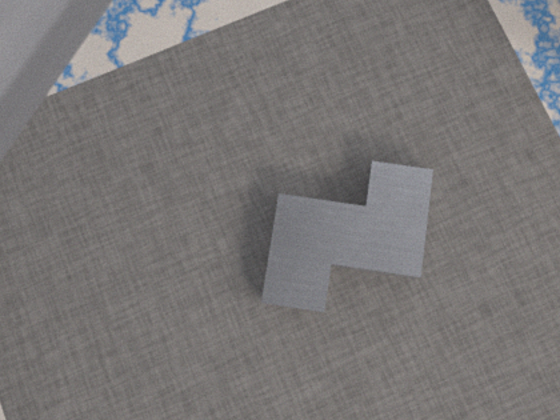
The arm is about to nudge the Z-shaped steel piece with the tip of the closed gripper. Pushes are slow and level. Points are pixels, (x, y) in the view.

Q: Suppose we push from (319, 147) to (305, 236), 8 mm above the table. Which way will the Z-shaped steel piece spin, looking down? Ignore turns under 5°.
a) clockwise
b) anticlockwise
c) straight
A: b
